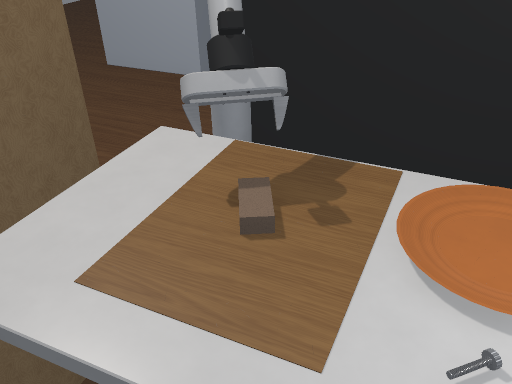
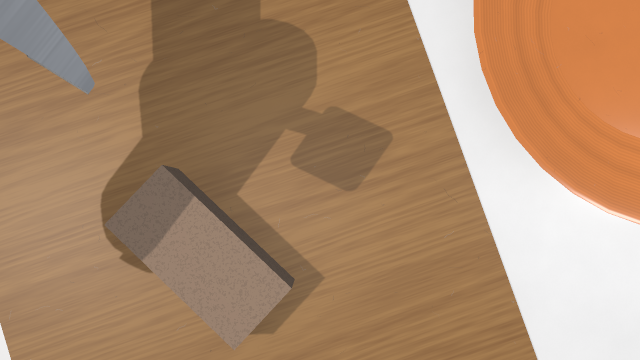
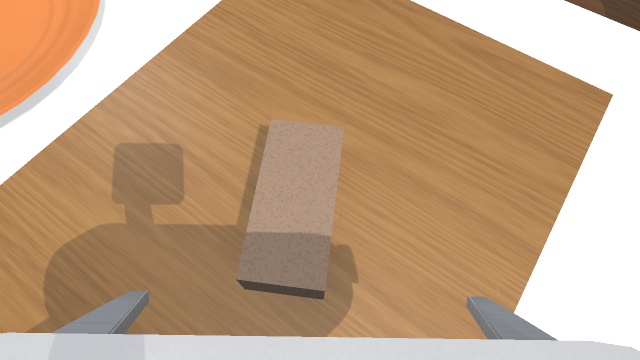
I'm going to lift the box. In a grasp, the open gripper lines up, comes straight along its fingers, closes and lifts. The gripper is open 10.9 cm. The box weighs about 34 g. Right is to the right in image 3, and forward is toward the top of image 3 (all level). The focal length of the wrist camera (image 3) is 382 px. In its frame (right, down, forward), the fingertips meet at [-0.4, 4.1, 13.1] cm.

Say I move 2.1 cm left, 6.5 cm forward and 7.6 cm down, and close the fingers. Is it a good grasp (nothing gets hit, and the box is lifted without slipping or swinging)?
Yes.
